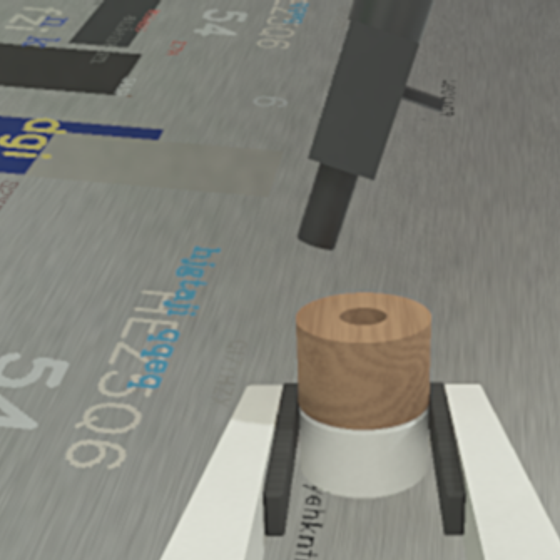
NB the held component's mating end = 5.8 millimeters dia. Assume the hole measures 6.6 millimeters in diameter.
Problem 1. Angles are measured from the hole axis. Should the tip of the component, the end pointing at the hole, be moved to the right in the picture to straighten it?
Yes

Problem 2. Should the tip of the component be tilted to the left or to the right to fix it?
The tip should be tilted to the right.

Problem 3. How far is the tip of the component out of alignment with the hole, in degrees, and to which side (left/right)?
18.9 degrees, left

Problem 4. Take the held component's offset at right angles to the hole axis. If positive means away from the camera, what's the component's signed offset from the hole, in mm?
+10 mm

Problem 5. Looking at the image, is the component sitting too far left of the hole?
Yes

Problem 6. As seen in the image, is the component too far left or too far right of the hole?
Too far left

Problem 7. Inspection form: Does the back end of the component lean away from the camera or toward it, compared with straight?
The back end leans 6.0° away from the camera.
